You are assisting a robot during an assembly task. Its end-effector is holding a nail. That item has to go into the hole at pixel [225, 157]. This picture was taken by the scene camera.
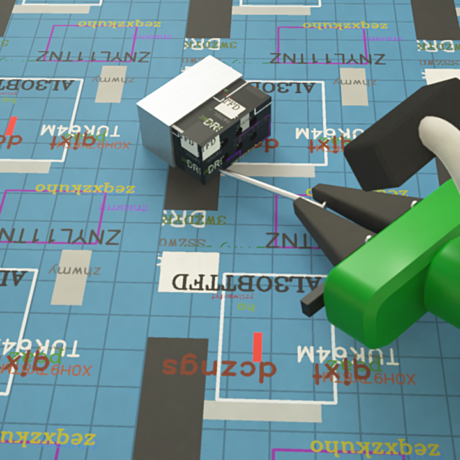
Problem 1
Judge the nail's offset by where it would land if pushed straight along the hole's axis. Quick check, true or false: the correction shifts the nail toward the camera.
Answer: False

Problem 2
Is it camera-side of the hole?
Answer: Yes.

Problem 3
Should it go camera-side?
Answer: No.

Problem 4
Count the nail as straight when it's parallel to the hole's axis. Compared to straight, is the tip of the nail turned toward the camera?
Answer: Yes

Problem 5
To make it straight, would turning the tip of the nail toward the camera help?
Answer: No

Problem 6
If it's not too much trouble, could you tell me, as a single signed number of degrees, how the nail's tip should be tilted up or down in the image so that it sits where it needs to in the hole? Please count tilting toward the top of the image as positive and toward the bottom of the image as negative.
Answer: +13°

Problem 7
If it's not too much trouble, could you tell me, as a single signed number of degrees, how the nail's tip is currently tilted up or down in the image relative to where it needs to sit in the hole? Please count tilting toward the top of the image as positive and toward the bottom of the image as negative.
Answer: -13°

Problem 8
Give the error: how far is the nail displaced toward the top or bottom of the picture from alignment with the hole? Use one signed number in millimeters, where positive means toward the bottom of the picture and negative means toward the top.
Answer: +8 mm

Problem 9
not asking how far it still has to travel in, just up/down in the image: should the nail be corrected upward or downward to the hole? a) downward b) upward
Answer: b

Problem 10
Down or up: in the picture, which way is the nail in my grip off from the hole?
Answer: down
